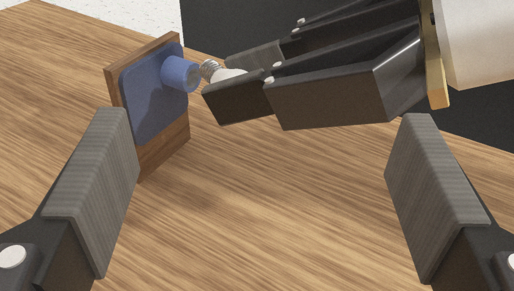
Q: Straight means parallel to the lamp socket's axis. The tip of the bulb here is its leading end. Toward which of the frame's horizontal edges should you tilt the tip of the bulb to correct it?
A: Toward the bottom edge
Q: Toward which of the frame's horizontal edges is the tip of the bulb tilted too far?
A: Toward the top edge
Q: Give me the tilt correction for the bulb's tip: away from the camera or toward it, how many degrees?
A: Toward the camera, 14°
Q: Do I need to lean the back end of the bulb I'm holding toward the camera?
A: No.
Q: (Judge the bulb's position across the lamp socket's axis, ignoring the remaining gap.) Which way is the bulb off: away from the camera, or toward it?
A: toward
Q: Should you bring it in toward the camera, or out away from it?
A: Out away from it
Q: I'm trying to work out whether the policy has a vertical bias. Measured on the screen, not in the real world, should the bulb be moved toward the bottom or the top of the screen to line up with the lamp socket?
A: Bottom
